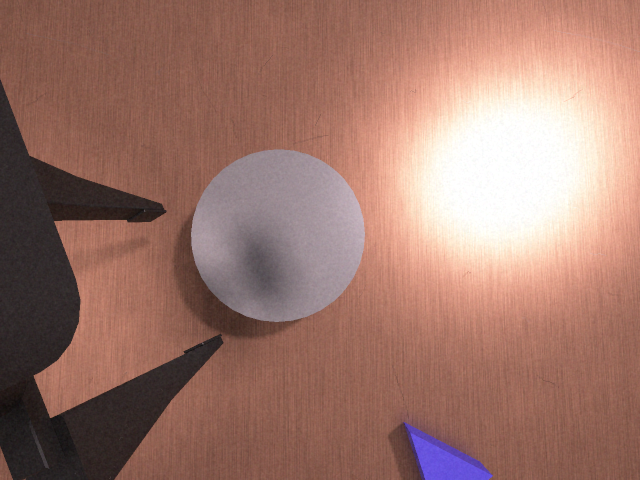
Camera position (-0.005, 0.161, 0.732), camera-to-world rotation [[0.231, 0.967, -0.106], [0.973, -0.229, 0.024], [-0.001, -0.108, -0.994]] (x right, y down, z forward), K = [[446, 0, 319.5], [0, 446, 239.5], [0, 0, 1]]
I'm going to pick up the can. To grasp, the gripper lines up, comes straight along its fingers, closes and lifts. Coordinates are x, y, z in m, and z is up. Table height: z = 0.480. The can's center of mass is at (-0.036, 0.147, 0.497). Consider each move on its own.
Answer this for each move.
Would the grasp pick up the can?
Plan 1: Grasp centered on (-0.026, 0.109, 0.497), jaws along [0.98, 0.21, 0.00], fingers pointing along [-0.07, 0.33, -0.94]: No
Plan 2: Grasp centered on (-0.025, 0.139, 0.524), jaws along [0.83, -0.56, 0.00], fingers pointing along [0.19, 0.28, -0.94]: No
